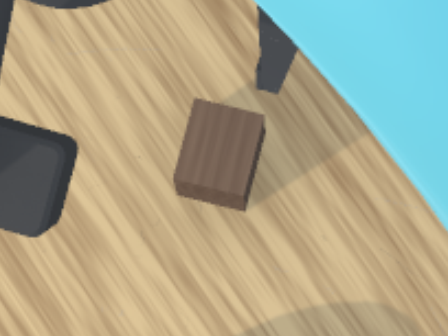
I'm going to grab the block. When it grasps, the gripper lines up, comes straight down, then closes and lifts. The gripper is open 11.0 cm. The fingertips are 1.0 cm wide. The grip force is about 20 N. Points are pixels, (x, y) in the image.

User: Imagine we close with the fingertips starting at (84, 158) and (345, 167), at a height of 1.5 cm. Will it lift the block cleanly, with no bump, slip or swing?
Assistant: Yes.
